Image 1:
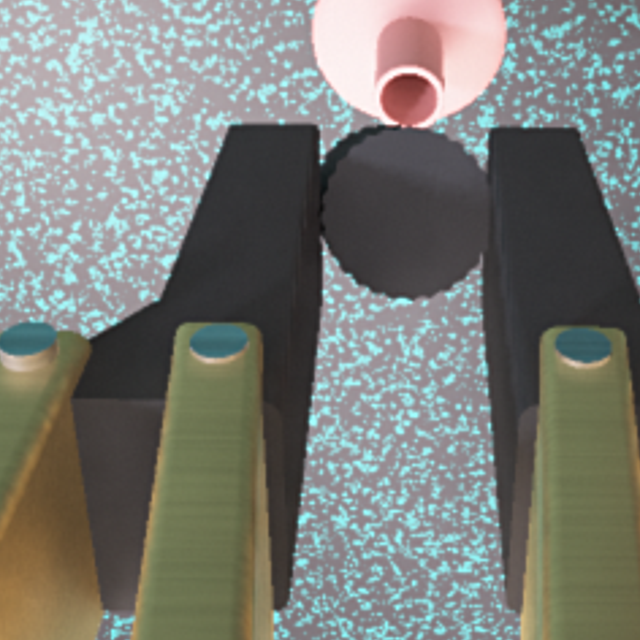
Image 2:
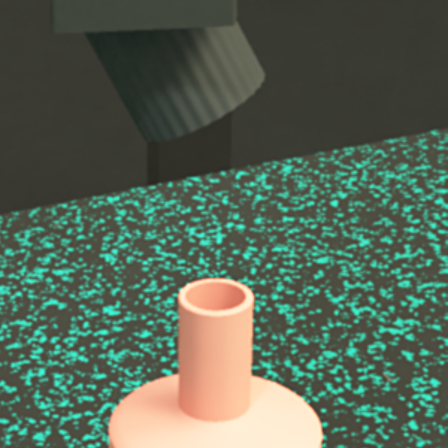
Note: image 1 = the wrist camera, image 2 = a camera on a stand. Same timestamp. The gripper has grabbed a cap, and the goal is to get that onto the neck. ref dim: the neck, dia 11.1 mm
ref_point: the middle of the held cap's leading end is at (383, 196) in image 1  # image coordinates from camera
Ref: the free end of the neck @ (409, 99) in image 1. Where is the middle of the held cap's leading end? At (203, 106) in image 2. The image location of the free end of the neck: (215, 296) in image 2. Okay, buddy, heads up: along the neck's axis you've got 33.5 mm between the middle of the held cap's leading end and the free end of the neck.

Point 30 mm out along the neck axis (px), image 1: (408, 198)
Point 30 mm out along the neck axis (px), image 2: (218, 118)
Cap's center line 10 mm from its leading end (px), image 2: (170, 46)
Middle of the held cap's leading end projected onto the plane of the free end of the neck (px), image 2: (201, 306)
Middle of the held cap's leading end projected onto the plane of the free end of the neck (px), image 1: (388, 85)

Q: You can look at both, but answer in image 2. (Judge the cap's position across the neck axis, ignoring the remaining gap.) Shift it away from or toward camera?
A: Away

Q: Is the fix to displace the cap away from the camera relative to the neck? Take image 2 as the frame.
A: Yes

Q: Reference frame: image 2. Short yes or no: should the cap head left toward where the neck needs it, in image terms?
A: No

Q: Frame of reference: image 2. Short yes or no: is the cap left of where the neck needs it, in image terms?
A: Yes

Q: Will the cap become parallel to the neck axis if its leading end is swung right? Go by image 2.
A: No

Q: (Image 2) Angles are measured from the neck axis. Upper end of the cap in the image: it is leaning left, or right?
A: left

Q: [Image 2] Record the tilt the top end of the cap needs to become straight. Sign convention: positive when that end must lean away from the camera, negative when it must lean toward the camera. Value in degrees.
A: -6°

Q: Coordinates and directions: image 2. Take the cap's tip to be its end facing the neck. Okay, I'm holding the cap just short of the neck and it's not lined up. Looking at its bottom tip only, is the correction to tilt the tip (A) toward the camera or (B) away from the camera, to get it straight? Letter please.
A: B

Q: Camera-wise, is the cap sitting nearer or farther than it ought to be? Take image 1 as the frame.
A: nearer

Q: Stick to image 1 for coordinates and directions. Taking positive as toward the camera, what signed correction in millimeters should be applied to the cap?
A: -2 mm
